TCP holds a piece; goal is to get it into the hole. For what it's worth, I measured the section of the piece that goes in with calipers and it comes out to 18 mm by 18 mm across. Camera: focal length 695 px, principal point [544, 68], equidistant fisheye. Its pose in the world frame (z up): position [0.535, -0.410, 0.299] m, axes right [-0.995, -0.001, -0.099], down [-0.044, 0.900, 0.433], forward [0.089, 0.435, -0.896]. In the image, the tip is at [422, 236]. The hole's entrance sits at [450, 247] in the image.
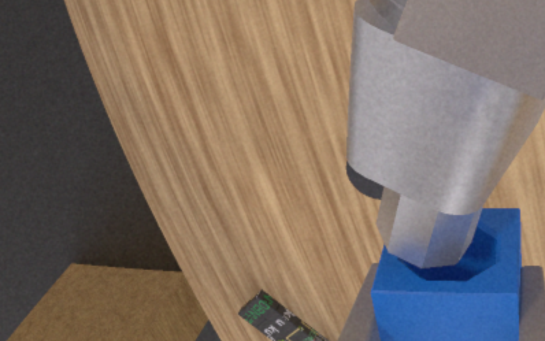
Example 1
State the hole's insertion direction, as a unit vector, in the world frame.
[0.00, 1.00, 0.02]
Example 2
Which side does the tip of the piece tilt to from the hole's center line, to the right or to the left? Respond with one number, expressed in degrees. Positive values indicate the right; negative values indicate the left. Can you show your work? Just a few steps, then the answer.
Tip at [422, 236]
30 mm back along its center line: [458, 111]
If it were straight, that would be at [408, 103]
The difference has a component of 48.9 px to the right
At about 5.61 px/mm, that's 48.9 / 5.61 = 8.7 mm
Its tail end leans asin(8.7 / 30) = 17° that way, so its tip points to the left
Answer: -17
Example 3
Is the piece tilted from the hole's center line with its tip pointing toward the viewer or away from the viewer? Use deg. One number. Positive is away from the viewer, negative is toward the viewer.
4
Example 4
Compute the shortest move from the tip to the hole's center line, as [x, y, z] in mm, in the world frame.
[-5.2, 0.0, -0.9]
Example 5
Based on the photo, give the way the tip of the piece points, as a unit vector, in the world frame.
[0.30, 0.95, 0.04]
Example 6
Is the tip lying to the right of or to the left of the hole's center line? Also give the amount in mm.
left, 5.3 mm
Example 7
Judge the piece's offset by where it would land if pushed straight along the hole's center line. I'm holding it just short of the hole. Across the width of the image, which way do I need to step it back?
To the right.
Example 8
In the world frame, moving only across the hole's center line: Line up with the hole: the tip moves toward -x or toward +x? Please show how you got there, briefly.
Move to the right ≈ 5.3 mm, along [-0.96, 0.01, -0.29]
Move away from the viewer ≈ -0.6 mm, along [0.29, 0.02, -0.96]
x: 5.3 × -0.96 + -0.6 × 0.29 = -5.3 mm
Answer: -x
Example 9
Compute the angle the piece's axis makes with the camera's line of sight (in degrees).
50 degrees
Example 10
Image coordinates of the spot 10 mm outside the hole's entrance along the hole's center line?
[446, 207]
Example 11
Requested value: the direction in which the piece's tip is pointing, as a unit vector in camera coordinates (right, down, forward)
[-0.30, 0.86, 0.41]
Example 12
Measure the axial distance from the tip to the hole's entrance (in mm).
2.9 mm
